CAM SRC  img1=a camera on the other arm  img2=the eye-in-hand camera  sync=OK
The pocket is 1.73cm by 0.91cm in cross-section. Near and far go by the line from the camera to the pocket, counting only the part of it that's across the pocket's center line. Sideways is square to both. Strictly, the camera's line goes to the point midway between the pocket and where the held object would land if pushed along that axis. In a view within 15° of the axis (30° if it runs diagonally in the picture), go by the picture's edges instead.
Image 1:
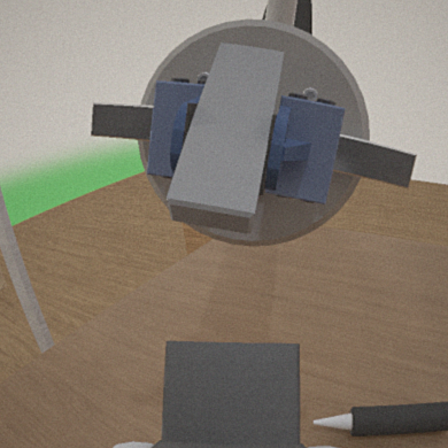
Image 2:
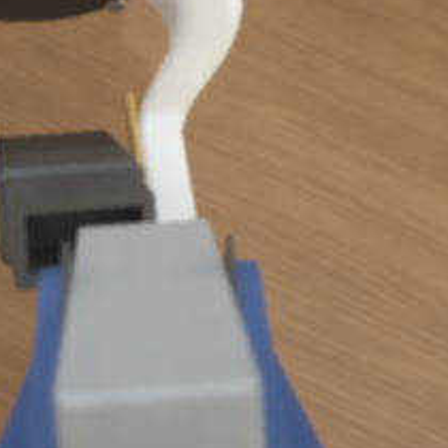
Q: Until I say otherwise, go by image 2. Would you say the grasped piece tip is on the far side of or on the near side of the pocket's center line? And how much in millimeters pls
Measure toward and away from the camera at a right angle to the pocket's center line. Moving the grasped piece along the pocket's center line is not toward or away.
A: near side, 1.6 mm

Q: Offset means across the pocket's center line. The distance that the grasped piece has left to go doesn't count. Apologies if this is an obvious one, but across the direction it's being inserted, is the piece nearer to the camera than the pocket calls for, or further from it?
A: nearer

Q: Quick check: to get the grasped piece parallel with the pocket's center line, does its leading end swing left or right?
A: left

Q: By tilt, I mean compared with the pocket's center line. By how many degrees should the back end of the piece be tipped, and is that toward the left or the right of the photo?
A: 9°, toward the right.

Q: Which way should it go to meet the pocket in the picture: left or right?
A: Left

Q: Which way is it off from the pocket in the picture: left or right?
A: Right

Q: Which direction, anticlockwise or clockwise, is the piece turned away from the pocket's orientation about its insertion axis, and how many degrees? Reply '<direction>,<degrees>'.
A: anticlockwise,2

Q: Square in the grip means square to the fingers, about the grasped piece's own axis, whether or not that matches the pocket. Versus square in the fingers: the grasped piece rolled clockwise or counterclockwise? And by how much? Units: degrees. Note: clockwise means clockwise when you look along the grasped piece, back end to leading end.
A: counterclockwise, 2 degrees
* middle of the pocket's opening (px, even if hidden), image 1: (232, 349)
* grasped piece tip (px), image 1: (209, 219)
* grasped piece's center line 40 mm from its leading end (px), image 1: (245, 79)
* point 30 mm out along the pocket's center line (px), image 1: (235, 199)
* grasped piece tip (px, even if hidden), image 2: (145, 251)
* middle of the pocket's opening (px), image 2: (85, 240)
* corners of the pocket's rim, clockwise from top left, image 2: (25, 214), (142, 205), (145, 265), (28, 276)
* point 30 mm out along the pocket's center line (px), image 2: (119, 306)
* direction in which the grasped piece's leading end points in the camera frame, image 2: [-0.01, -0.08, 1.00]
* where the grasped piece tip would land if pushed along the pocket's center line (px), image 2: (116, 209)
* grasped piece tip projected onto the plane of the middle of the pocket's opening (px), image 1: (203, 344)
